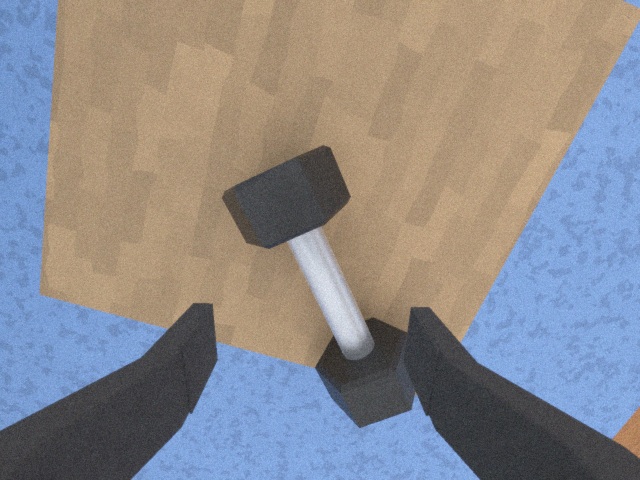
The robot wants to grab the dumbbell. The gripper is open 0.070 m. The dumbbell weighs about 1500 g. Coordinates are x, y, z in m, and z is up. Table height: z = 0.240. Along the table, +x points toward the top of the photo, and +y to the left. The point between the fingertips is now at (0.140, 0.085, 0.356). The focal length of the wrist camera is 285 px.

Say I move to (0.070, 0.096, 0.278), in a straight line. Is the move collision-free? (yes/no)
no
